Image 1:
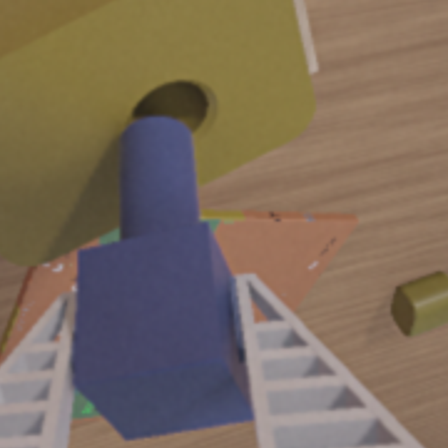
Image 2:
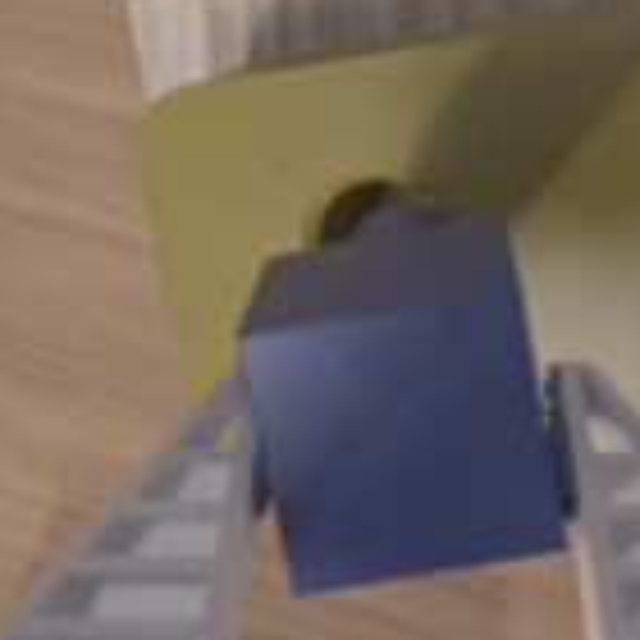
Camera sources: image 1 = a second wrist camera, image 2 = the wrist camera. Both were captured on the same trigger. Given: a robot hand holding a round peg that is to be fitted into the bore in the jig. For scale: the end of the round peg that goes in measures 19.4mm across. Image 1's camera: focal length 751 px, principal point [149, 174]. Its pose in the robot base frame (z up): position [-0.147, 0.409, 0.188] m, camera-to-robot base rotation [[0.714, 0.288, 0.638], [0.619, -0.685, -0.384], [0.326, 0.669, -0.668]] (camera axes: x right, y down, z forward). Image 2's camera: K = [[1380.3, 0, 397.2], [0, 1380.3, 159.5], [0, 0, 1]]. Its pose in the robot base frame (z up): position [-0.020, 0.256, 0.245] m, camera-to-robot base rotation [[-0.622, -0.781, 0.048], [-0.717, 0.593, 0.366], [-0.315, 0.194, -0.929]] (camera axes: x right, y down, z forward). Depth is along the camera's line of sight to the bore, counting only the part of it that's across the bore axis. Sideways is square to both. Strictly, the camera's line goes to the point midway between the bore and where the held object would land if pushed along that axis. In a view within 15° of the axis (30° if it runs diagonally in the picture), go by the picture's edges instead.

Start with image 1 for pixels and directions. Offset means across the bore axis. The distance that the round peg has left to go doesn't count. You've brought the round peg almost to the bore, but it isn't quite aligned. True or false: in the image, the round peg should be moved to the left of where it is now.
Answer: False
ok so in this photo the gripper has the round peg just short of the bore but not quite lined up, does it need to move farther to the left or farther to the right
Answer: farther to the right
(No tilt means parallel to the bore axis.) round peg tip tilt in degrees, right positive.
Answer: 17
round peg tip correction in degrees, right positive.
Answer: -17
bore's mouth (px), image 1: [172, 119]
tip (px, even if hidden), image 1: [155, 137]
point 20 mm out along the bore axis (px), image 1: [200, 169]
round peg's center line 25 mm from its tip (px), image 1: [159, 213]
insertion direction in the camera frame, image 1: [-0.33, -0.67, 0.67]
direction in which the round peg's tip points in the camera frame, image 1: [-0.03, -0.75, 0.66]
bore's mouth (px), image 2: [378, 251]
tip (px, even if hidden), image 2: [408, 262]
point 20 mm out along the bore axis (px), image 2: [332, 286]
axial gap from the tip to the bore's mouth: 4 mm
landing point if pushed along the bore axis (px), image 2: [417, 255]
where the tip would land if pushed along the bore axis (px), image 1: [150, 127]
